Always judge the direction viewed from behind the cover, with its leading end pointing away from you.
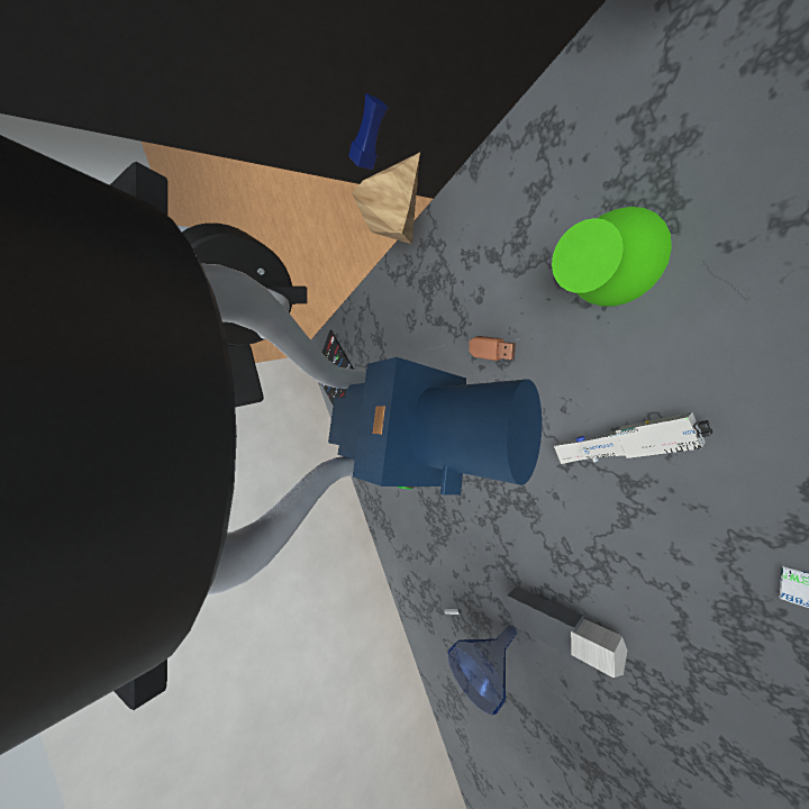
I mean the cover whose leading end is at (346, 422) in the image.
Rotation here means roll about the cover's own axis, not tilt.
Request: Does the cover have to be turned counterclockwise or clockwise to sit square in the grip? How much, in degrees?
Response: Counterclockwise, 8.5°

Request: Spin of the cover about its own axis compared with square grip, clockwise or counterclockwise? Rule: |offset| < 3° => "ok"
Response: Clockwise
